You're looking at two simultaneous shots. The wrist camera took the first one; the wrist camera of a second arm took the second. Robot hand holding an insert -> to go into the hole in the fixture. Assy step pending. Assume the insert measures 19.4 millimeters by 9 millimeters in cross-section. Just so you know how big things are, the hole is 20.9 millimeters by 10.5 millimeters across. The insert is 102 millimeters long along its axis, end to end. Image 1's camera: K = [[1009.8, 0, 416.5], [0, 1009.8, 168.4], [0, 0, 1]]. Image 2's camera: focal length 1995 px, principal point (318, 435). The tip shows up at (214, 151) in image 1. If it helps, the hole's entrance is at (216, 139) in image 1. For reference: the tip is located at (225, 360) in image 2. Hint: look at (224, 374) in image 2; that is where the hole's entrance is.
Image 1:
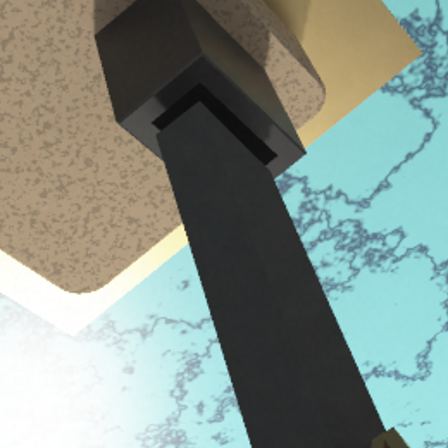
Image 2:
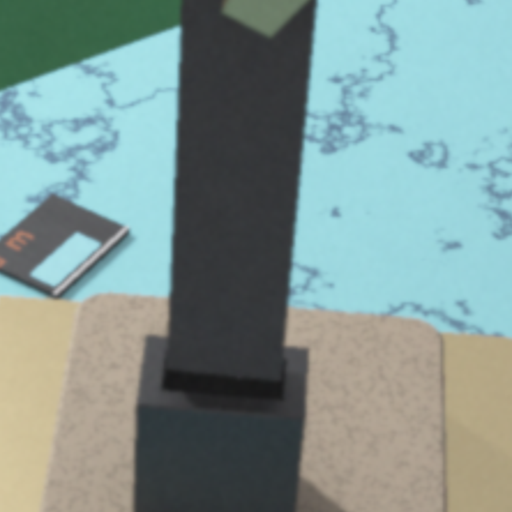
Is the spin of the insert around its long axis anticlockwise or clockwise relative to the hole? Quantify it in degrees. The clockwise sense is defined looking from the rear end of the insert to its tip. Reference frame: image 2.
clockwise, 2 degrees
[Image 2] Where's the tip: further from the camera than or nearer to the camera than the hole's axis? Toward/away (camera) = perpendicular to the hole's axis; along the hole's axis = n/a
further
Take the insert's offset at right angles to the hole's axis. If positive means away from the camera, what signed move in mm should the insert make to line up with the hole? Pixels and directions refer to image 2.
-1.2 mm
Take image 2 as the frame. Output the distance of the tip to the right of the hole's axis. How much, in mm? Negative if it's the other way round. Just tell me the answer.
0.1
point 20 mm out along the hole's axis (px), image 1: (243, 208)
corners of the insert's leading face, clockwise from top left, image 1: (161, 132), (197, 104), (263, 168), (229, 194)
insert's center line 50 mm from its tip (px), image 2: (242, 117)
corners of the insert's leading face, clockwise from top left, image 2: (175, 339), (280, 350), (276, 380), (170, 369)
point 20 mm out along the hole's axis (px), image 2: (230, 284)
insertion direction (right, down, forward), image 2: [-0.08, 0.71, 0.70]
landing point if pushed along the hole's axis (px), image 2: (225, 370)
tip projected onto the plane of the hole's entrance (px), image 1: (211, 144)
